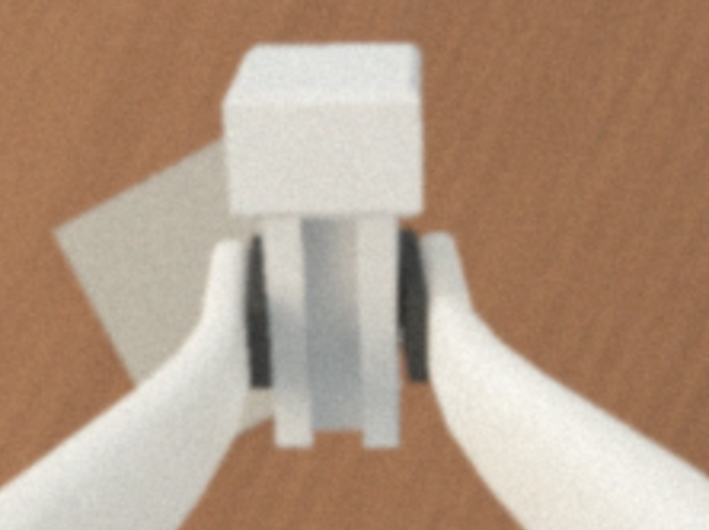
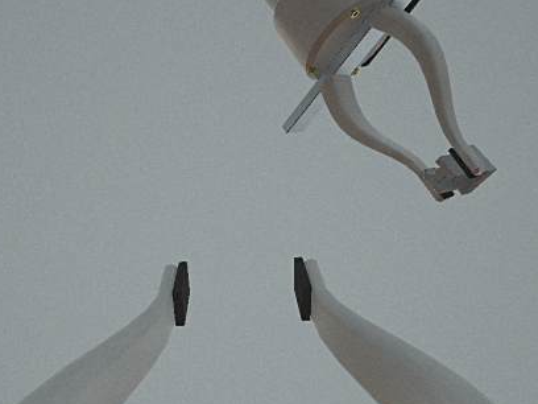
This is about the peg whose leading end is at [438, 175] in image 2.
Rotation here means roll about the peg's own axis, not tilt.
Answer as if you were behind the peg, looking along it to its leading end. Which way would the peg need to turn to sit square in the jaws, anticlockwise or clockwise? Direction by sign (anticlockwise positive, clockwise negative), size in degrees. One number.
4

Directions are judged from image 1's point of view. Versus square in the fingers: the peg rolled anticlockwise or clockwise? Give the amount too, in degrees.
4 degrees clockwise
